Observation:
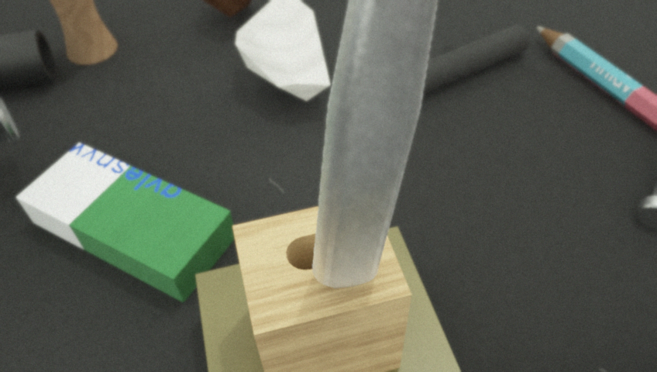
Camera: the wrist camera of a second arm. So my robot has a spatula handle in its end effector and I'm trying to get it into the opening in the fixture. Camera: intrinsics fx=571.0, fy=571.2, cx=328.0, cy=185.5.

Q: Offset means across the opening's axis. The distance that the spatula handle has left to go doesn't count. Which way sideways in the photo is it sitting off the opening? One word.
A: right
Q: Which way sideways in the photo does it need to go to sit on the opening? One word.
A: left
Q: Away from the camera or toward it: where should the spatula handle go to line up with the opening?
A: Away from it
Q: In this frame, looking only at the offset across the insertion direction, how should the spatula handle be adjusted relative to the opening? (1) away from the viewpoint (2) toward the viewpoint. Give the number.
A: 1
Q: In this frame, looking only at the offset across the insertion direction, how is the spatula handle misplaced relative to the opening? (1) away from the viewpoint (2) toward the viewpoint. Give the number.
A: 2
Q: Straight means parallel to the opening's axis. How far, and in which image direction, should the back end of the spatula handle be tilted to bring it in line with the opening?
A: 5.7° to the left
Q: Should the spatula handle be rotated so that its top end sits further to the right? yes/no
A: no
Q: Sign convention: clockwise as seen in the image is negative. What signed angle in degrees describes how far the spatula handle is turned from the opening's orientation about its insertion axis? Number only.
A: -5.3
